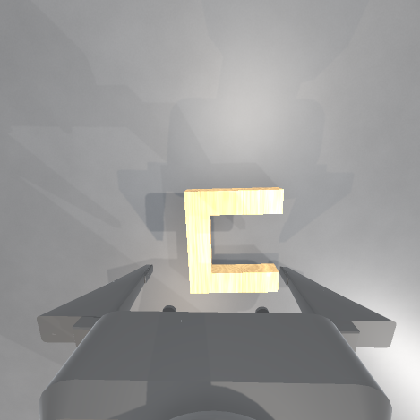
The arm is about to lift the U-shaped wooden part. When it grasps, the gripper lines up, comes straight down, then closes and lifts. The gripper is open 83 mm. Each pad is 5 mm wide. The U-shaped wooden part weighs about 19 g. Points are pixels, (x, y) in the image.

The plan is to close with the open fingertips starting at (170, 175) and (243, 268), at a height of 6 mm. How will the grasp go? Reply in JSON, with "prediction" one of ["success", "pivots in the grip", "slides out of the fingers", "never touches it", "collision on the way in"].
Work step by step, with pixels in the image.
Way in: a finger hits the U-shaped wooden part at (241, 275).
Answer: {"prediction": "collision on the way in"}
